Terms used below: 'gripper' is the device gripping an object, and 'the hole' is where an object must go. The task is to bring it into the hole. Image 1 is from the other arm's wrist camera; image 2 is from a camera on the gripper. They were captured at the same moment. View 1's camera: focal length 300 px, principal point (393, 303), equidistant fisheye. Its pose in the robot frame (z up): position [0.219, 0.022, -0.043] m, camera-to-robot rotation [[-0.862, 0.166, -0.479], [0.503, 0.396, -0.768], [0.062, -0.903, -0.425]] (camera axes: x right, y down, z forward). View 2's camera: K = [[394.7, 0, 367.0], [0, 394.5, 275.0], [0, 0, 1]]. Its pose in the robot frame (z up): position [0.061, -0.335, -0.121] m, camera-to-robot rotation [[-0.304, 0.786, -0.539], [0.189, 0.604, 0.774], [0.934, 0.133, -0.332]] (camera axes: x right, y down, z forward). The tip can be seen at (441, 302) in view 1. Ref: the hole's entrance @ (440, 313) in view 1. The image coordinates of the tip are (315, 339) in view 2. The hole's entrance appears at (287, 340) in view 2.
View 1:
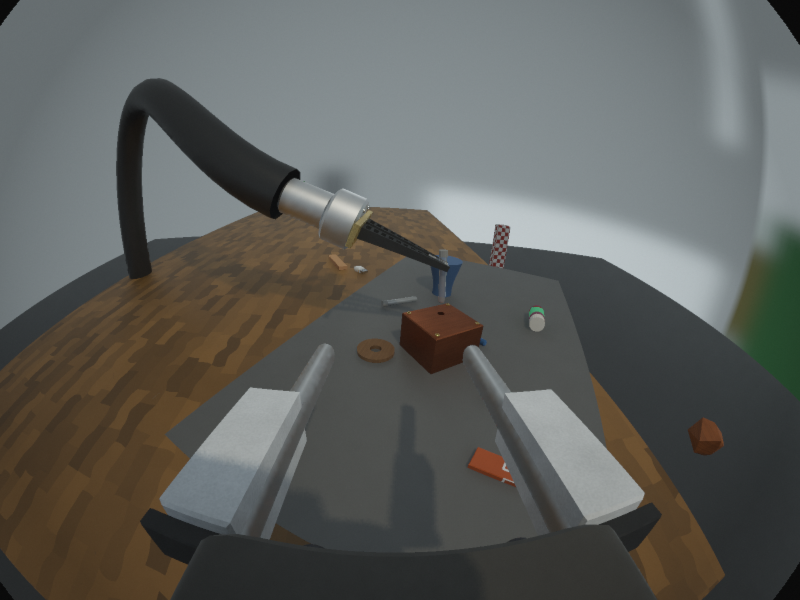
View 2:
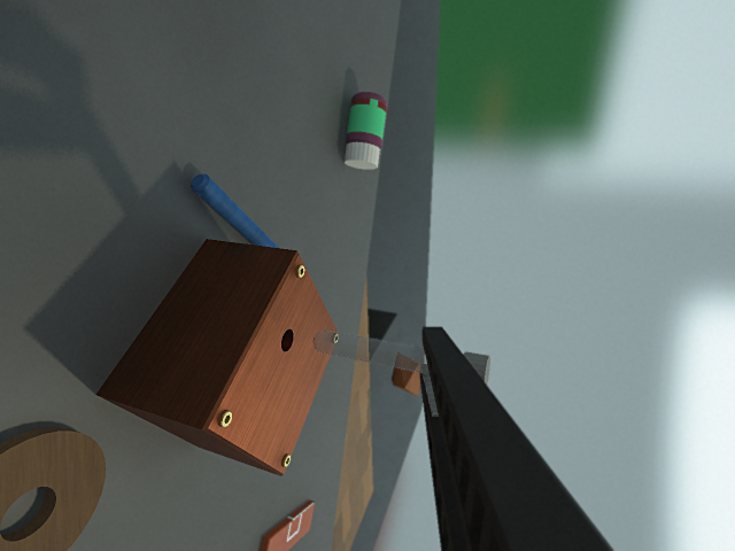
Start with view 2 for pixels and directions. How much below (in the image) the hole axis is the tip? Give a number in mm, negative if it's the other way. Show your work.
Tip at (315, 339), hole at (287, 340)
Gap along the axis ≈ 12.3 mm
Pushed straight in, it lands at (285, 333)
Its miss has a component of 6.2 px toward the top of the picture
Scale that way ≈ 2.7 px/mm
Offset = 6.2 / 2.7 = 2.3 mm
Final answer: -2.3
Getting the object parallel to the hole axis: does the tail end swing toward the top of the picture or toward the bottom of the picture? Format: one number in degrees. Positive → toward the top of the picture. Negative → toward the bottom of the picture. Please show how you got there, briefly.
Tip at (315, 339)
50 mm back along its center line: (451, 365)
If it were straight, that would be at (453, 368)
The difference has a component of 2.7 px toward the top of the picture
At about 3.21 px/mm, that's 2.7 / 3.21 = 0.8 mm
Its tail end leans asin(0.8 / 50) = 1° that way, so its tip points toward the bottom of the picture
Final answer: -1
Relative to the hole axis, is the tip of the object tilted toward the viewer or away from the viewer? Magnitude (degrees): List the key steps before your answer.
If it were straight, the object would be seen about 65° from end-on
It's seen about 59° from end-on
Its tail end leans 65 - 59 = 6° toward the viewer, so its tip points away from the viewer
Final answer: Away, 6°
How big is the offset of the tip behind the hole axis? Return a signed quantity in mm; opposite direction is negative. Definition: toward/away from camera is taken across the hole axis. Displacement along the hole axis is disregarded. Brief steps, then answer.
View 2: tip at (315, 339), hole at (287, 340)
View 1: tip at (441, 302), hole at (440, 313)
Let g be the gap along the axis, d the offset away from view 2's camera, and s the offset downward in view 2
s ≈ -2.3 mm
In view 2 it looks 9.6 mm out along the axis: 0.88 g + 0.48 d = 9.6
In view 1 it looks -1.3 mm across the axis (right is positive): 0.91 d - 0.42 s = -1.3
Solving: g = 12.3 mm, d = -2.5 mm
Final answer: -2.5
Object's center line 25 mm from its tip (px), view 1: (442, 281)
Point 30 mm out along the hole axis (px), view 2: (360, 356)
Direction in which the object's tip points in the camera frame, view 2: [-0.90, -0.09, 0.42]
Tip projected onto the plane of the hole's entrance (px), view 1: (440, 312)
